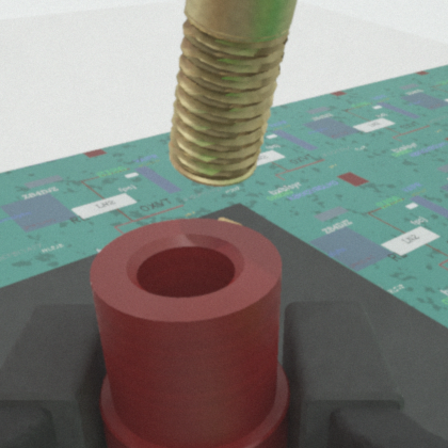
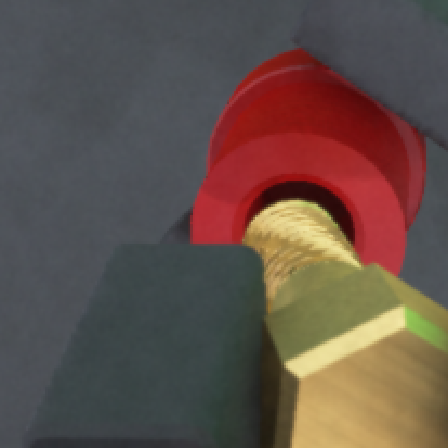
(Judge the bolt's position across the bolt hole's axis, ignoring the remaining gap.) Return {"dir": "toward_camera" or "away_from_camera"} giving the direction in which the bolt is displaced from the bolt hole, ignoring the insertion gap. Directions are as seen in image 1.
{"dir": "away_from_camera"}
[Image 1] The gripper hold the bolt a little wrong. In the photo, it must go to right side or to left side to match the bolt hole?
Left side
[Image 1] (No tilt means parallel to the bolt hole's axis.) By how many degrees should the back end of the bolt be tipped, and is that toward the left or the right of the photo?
10°, toward the left.
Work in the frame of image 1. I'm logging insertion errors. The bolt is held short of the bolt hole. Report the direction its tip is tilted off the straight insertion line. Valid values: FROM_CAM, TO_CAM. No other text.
FROM_CAM
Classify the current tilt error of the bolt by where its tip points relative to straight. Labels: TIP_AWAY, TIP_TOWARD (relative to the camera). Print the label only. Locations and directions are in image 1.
TIP_AWAY
